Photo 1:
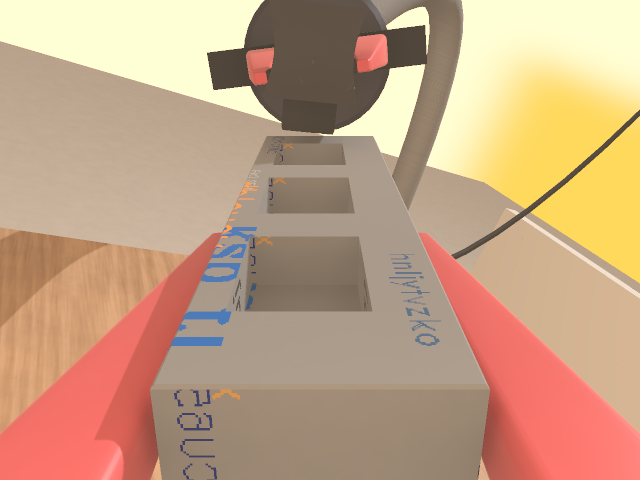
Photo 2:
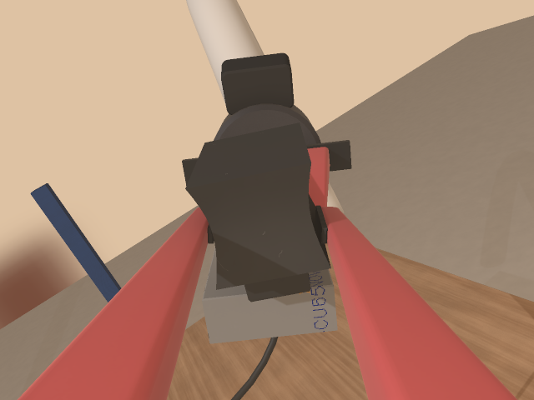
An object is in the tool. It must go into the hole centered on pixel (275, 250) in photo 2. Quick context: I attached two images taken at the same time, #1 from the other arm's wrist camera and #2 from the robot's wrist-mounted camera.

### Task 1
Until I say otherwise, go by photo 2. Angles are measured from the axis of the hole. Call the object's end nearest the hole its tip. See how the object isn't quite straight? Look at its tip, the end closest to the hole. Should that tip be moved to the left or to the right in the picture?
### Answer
Left
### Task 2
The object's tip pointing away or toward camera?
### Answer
away
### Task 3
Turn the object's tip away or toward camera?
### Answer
toward
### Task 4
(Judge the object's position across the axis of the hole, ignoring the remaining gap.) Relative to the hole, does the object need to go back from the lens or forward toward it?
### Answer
Back from the lens, 24.9 mm.
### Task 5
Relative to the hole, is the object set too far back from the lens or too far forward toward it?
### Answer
Too far forward toward the lens, 24.9 mm.
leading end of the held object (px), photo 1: (308, 128)
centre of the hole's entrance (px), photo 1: (310, 153)
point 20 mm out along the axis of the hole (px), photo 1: (309, 90)
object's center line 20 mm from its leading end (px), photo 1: (313, 71)
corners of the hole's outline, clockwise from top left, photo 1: (279, 143), (342, 143), (346, 164), (272, 164)
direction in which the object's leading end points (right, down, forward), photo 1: [-0.09, 0.95, 0.28]
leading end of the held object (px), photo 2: (279, 272)
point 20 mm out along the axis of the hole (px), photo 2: (269, 198)
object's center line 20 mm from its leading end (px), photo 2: (265, 216)
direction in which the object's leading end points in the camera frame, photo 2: [0.21, 0.90, 0.38]
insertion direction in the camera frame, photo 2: [0.12, 0.94, 0.31]
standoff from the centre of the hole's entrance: 3.5 mm
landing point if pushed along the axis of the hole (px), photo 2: (280, 282)
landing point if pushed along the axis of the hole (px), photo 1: (308, 138)
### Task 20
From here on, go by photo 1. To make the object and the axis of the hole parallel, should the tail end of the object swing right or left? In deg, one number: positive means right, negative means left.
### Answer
-5
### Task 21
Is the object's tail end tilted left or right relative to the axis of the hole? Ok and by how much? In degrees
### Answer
5° right
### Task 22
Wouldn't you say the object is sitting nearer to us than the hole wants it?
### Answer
No
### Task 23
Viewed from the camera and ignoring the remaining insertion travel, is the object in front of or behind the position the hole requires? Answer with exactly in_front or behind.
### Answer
behind
